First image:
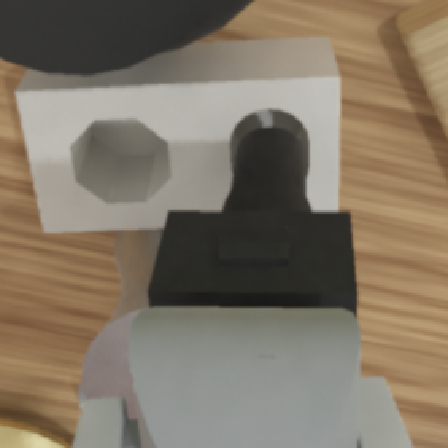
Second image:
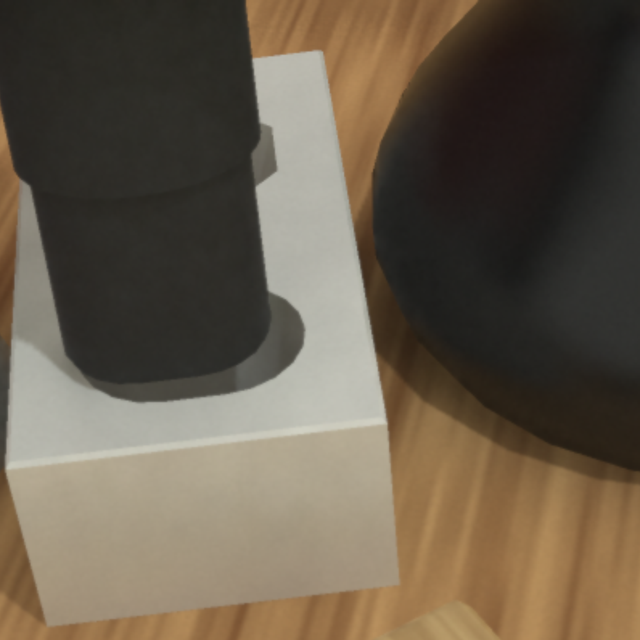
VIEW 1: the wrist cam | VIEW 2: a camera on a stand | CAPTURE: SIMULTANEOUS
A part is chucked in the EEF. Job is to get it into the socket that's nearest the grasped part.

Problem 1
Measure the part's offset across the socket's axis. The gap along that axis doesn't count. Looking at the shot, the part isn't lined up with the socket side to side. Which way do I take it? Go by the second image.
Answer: Right
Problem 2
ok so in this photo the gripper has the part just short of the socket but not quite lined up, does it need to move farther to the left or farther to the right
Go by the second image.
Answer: farther to the right
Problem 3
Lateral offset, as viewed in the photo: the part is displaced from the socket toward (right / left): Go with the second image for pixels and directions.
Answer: Left
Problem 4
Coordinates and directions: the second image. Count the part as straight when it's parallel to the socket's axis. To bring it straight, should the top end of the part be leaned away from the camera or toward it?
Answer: Lean it 4 degrees toward the camera.
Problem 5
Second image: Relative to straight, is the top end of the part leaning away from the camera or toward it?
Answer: It leans 4 degrees away from the camera.
